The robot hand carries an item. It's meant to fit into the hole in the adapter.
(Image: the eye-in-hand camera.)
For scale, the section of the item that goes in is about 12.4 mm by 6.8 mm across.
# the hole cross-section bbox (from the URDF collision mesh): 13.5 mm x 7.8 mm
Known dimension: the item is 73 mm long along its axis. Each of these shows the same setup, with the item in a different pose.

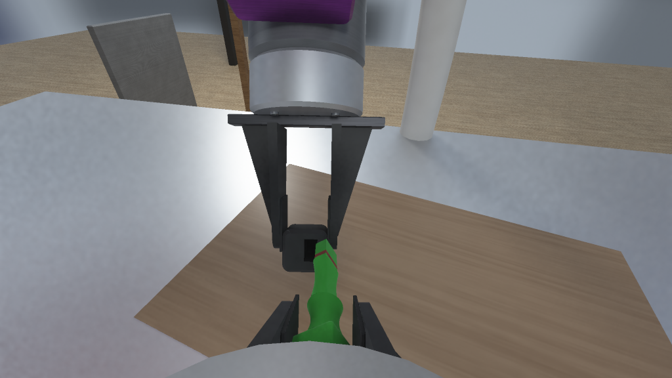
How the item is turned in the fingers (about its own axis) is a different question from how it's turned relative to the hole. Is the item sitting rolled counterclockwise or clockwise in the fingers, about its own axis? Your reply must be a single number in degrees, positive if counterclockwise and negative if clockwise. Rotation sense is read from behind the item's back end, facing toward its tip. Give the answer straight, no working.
+30
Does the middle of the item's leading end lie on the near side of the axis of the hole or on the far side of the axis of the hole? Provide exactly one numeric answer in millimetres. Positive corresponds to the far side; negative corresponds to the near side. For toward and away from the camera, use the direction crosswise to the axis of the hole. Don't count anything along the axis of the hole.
-4.4
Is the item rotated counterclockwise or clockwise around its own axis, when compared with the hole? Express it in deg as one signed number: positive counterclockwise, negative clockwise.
+30
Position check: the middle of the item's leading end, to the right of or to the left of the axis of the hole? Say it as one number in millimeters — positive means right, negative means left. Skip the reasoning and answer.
+8.7
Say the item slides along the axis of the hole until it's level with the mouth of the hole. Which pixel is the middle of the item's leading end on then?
(326, 246)

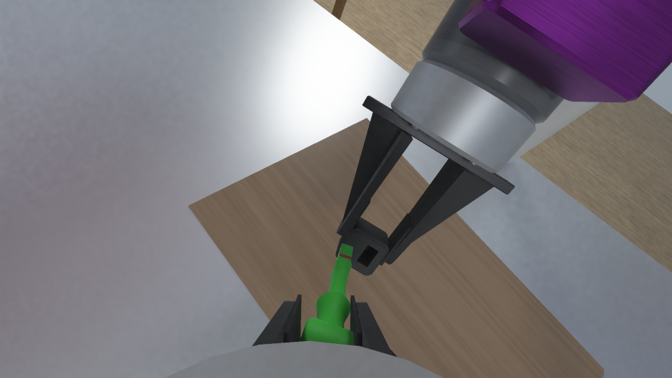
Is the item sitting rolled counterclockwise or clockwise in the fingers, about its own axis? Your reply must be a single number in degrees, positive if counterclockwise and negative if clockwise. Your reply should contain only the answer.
-16
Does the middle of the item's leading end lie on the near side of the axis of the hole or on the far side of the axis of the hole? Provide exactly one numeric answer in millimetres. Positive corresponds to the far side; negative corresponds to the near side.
-5.0
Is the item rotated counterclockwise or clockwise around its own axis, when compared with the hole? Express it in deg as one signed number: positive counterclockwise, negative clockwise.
+13
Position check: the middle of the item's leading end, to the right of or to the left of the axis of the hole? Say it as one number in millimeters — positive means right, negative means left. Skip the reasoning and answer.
-13.8
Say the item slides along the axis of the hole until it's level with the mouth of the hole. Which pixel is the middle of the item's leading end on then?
(346, 245)

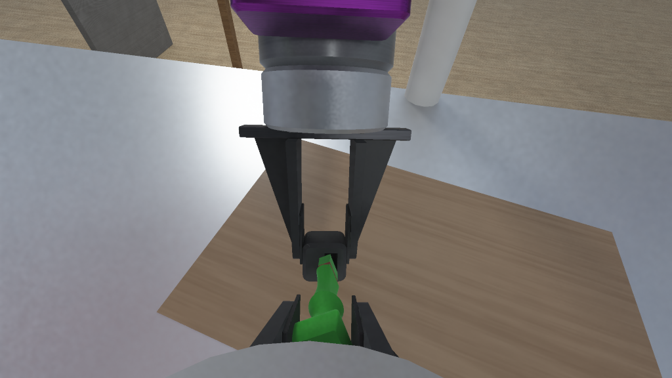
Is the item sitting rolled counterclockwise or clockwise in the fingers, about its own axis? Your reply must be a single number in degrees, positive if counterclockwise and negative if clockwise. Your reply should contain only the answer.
+22
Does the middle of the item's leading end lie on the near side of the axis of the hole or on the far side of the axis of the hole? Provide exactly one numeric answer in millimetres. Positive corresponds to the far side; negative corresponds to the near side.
-0.7
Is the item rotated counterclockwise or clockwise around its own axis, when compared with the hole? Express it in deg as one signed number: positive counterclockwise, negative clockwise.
+22
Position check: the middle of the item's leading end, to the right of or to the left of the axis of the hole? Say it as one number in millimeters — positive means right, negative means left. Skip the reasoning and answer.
-1.4
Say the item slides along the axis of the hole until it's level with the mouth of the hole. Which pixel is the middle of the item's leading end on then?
(328, 262)

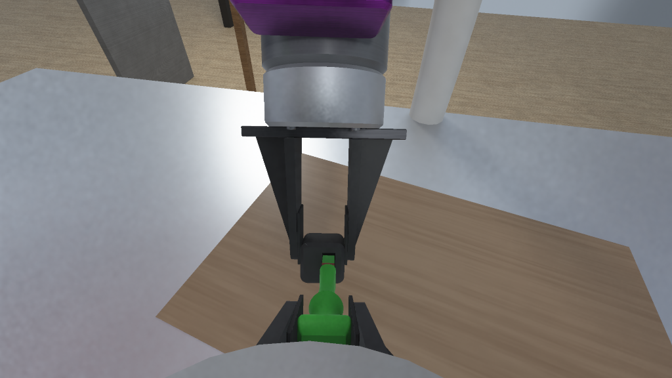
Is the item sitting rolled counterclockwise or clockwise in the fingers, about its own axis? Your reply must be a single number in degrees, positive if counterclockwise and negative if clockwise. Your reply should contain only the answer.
0
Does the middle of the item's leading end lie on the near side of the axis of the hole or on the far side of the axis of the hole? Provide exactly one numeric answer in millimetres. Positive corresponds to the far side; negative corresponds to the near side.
0.0
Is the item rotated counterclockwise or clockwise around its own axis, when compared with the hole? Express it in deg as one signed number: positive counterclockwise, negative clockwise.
0
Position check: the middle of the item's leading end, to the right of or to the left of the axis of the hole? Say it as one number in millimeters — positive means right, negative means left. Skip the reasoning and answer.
0.0
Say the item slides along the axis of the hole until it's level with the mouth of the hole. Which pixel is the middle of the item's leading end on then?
(328, 263)

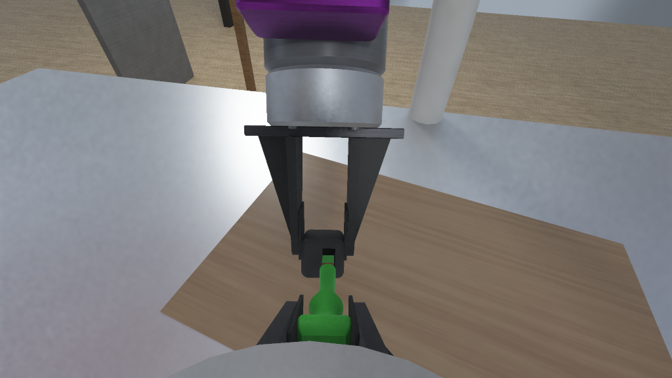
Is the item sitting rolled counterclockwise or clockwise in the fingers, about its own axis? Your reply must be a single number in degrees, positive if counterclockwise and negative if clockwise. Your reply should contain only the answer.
0
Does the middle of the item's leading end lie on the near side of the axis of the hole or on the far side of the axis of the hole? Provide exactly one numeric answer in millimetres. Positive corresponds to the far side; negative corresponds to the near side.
+0.5
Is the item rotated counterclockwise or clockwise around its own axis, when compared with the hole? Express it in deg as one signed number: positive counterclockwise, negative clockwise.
0
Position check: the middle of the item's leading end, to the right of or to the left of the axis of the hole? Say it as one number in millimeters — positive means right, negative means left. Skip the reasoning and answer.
-0.1
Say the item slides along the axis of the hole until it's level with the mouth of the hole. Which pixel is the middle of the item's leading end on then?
(328, 259)

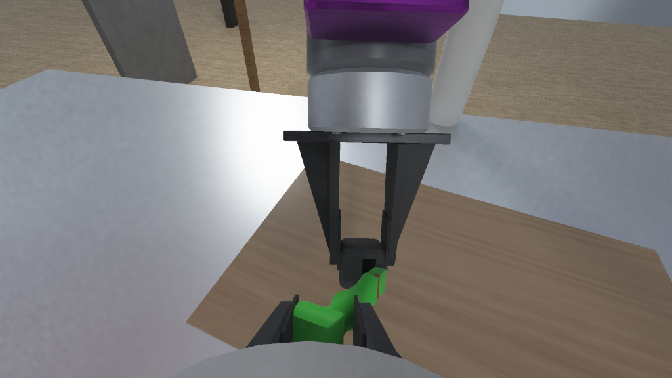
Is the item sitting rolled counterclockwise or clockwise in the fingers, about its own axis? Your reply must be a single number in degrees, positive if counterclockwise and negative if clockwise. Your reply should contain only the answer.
-2
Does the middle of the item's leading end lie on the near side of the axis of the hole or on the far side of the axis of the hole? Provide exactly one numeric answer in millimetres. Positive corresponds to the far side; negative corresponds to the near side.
+4.5
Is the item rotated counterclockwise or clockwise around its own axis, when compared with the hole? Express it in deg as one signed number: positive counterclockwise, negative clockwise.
0
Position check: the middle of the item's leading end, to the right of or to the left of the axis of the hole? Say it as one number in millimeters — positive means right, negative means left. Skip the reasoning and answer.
+5.4
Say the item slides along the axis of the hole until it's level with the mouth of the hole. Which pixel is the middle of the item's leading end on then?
(379, 273)

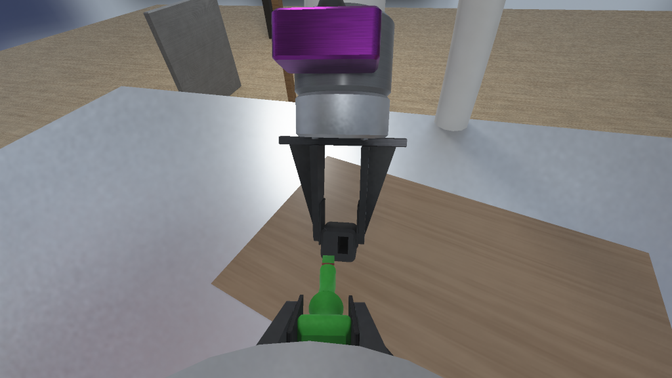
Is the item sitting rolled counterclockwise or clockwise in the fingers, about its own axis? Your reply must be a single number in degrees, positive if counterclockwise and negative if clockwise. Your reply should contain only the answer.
0
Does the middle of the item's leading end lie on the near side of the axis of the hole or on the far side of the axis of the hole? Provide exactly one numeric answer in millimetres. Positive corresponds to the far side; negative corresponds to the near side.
-2.3
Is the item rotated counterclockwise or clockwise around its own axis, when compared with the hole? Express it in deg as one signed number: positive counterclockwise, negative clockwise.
0
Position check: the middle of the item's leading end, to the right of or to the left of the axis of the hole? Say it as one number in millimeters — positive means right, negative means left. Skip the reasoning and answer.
-5.0
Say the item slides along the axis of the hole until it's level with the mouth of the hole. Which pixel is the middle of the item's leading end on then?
(337, 240)
